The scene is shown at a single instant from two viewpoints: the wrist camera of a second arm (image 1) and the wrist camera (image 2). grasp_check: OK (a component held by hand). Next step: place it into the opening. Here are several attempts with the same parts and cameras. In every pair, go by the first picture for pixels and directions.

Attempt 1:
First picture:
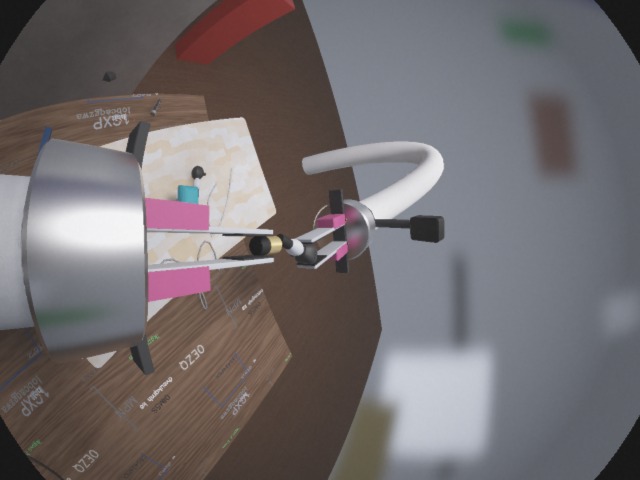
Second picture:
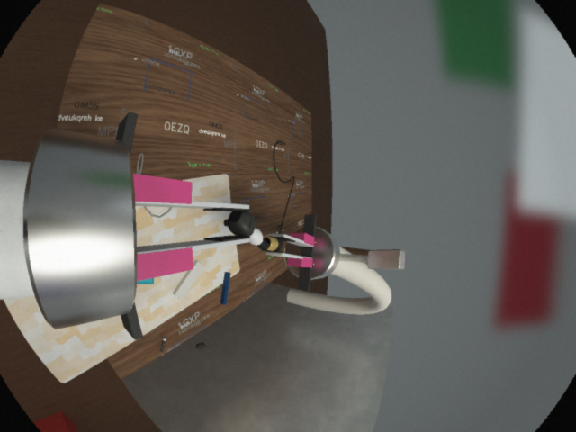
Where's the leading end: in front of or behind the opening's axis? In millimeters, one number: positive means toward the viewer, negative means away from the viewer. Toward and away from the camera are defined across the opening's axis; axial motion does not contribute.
2.2

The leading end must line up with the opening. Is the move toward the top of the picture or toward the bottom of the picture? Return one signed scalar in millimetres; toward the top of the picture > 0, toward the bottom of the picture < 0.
-4.5

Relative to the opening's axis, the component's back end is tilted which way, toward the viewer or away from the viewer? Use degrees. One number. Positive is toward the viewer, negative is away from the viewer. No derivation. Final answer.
0.2
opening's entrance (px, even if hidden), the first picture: (275, 244)
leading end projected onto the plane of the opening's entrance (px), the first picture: (277, 238)

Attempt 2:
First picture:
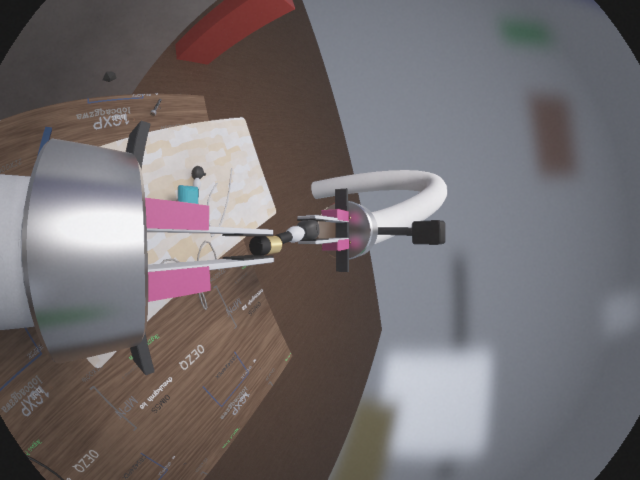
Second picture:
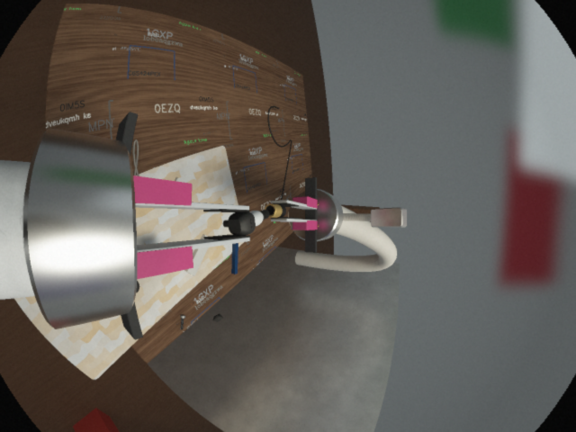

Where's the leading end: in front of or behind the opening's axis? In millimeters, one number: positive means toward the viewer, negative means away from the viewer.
-1.3

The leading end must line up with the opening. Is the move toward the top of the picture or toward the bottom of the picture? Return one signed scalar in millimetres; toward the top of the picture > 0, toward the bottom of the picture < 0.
-3.6

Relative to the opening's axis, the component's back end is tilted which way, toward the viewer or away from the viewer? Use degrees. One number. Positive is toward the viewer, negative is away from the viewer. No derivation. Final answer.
7.0
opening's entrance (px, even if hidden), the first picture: (275, 244)
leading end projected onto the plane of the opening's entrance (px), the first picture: (273, 240)

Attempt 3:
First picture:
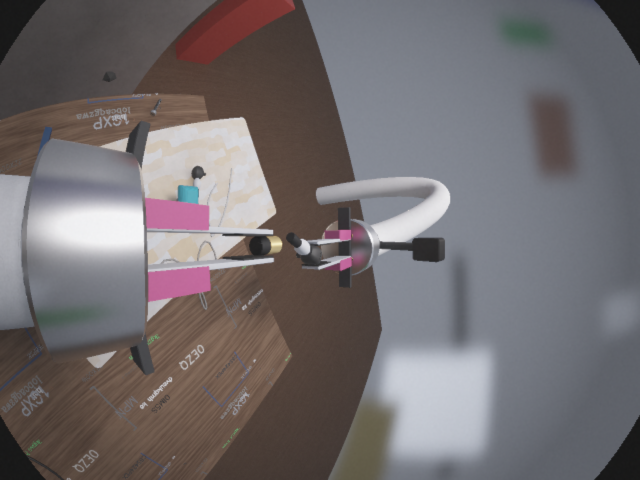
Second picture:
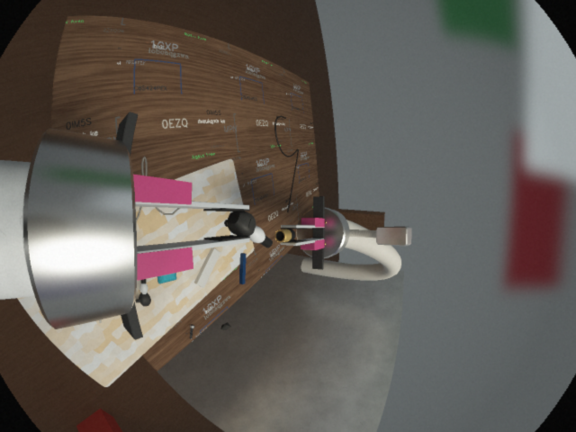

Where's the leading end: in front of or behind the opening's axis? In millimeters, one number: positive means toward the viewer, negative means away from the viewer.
0.4

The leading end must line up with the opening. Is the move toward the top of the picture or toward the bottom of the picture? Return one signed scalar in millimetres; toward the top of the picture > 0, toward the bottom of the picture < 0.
-6.0

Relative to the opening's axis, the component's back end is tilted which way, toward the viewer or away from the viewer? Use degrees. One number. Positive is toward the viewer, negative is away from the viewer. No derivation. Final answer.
-2.1
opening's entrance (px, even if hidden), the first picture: (275, 244)
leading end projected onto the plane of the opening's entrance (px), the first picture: (275, 237)

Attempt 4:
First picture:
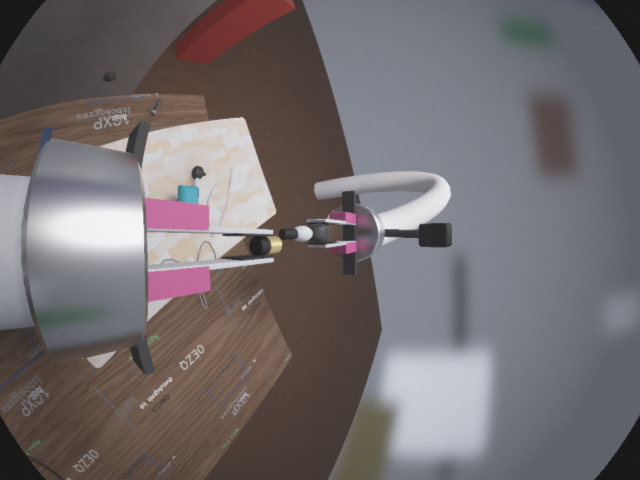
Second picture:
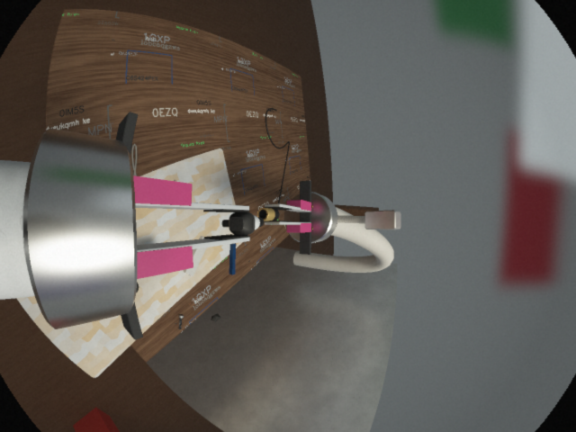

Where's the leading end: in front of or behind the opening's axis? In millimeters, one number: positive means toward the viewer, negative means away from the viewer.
1.9

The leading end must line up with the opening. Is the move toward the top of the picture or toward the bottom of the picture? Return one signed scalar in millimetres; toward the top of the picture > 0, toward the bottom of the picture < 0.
-8.2

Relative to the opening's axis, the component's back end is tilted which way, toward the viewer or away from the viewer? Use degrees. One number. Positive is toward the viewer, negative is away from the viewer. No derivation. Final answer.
15.3
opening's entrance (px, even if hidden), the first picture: (275, 244)
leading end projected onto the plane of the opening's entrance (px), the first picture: (276, 234)
